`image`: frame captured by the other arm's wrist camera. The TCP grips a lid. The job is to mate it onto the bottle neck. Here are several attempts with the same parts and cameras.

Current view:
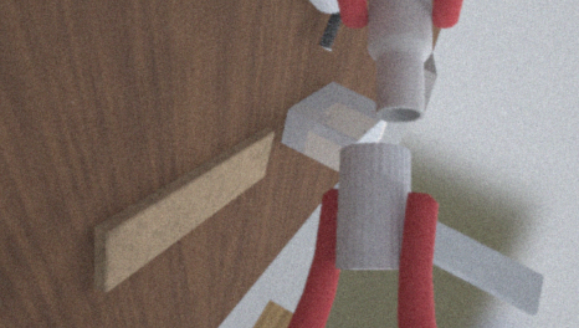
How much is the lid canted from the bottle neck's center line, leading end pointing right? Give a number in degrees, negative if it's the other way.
0
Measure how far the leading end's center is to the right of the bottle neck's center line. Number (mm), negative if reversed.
-6.4
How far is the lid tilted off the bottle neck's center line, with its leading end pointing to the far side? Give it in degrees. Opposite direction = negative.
0
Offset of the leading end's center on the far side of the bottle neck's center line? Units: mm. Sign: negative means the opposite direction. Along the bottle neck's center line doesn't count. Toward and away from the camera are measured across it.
5.1
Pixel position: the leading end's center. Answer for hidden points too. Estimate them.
(375, 152)
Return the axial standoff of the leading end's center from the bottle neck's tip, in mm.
8.6 mm

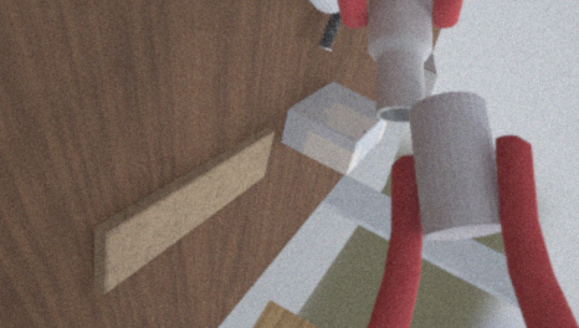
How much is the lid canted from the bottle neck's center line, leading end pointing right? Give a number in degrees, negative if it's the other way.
-6
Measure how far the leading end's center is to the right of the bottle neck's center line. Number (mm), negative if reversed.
11.8
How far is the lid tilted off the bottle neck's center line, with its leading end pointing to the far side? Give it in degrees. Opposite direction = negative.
4
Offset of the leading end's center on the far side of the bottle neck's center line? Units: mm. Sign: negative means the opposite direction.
-7.6
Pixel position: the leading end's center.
(446, 109)
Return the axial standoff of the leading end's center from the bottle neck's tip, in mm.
1.4 mm

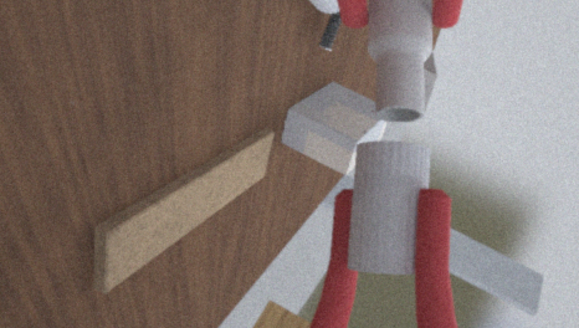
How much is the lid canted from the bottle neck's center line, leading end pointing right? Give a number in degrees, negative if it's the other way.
3
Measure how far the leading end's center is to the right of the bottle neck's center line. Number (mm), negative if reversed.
-1.7
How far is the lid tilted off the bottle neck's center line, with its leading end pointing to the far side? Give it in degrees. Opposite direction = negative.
-6
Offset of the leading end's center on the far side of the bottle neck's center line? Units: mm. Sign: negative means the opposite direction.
-0.6
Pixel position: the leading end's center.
(393, 148)
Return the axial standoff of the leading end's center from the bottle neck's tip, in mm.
9.1 mm

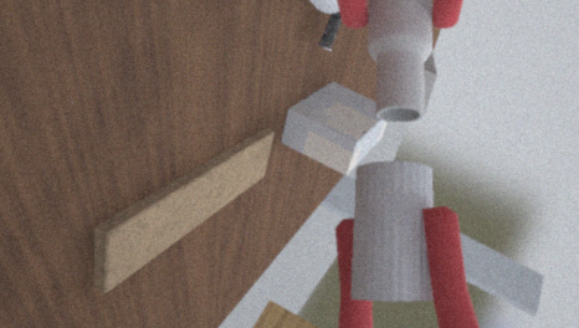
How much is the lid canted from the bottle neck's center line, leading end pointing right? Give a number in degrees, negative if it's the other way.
1
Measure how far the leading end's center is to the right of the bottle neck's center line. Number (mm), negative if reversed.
-1.4
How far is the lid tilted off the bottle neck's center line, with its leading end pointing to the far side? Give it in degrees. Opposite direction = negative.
0
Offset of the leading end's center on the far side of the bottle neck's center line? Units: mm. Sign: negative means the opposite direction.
-2.6
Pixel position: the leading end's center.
(394, 169)
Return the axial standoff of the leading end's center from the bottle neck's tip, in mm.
15.2 mm

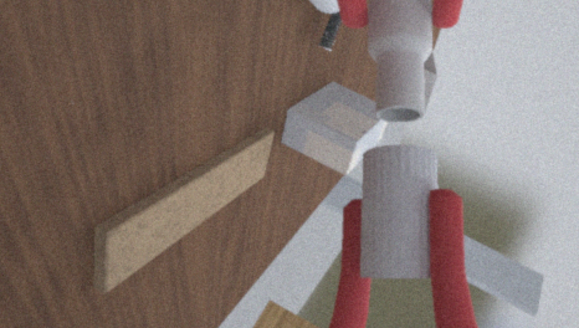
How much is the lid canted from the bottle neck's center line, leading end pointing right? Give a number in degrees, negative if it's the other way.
0
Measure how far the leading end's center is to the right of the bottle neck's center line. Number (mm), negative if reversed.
0.0
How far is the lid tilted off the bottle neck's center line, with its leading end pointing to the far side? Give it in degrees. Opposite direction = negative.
0
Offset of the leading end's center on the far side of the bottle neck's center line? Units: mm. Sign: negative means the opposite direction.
0.0
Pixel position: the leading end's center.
(400, 154)
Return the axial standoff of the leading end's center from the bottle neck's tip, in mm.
10.7 mm

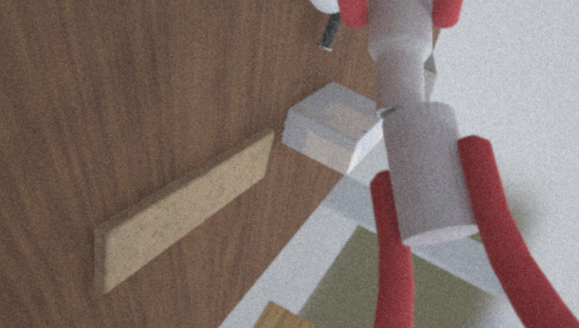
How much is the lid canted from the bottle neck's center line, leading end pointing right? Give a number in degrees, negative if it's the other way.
-10
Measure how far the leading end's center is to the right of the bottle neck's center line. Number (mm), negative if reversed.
4.6
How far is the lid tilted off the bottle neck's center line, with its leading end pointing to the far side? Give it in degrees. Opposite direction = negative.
6
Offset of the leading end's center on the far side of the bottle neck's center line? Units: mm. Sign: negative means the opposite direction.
-2.6
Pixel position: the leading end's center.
(418, 119)
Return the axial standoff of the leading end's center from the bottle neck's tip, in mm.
2.0 mm

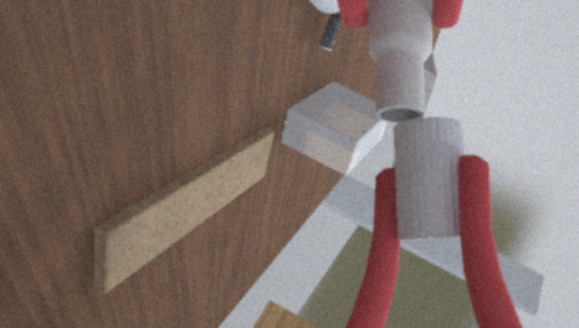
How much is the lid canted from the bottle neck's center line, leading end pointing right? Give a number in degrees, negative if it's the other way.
-3
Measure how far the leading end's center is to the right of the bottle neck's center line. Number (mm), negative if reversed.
7.4
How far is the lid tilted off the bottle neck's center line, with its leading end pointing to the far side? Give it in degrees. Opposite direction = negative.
-4
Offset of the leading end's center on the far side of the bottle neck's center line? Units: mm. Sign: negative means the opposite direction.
6.3
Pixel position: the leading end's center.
(427, 126)
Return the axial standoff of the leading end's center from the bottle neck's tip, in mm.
0.9 mm

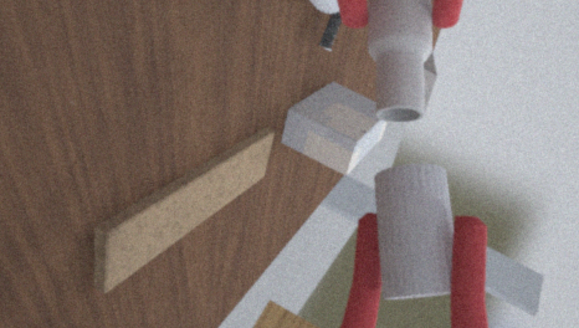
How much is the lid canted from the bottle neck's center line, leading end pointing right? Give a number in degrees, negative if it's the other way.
-5
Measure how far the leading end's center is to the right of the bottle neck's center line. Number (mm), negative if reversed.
2.5
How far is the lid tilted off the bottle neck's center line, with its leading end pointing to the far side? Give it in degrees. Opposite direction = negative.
4
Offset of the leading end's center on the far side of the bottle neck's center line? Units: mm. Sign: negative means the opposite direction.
4.2
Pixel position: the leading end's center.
(409, 174)
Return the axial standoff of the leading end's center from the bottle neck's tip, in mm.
15.0 mm
